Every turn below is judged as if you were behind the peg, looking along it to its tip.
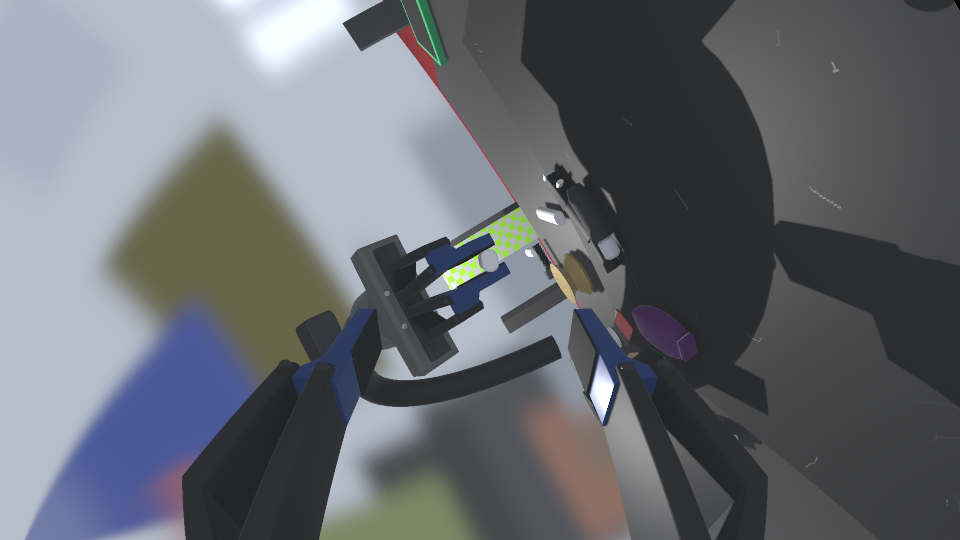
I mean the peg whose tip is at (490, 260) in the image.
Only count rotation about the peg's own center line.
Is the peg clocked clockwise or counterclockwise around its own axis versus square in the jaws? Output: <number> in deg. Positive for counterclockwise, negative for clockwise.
17
